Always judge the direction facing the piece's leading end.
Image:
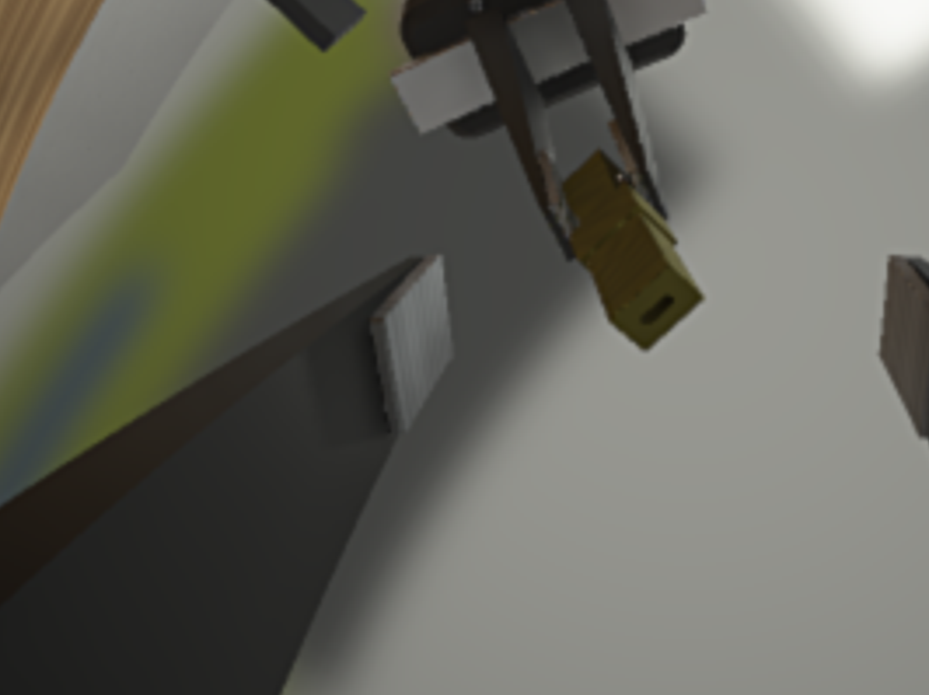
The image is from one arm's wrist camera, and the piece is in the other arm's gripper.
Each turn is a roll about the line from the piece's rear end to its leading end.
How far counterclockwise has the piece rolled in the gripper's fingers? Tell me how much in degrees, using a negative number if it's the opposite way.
21

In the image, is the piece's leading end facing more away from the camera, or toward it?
toward
